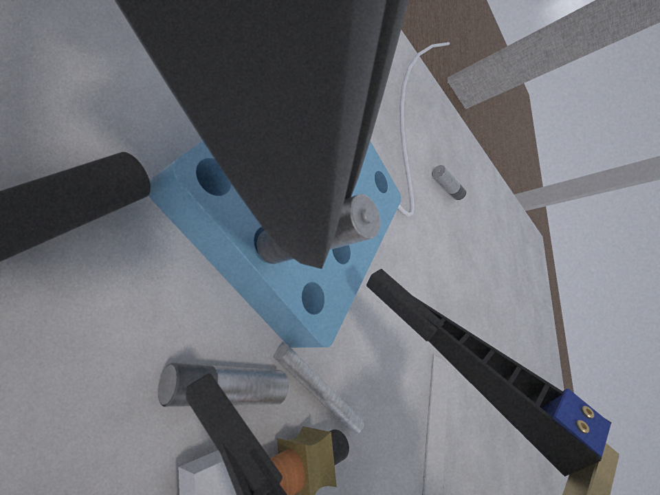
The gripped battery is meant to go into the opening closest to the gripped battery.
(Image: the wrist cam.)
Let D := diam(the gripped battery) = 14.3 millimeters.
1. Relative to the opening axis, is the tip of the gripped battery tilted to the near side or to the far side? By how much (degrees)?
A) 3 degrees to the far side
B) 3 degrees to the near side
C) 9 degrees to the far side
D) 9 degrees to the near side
A
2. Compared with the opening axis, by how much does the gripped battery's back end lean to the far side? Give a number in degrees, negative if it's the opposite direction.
-3
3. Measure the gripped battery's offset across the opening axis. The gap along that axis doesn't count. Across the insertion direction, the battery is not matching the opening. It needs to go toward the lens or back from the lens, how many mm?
Back from the lens, 2 mm.
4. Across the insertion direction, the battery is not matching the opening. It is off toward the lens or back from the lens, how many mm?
Toward the lens, 2 mm.
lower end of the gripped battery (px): [271, 246]
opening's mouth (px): [268, 243]
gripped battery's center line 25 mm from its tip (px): [312, 233]
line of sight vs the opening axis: 41 degrees
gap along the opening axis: 4 mm
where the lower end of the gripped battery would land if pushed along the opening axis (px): [265, 248]
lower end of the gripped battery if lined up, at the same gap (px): [274, 241]
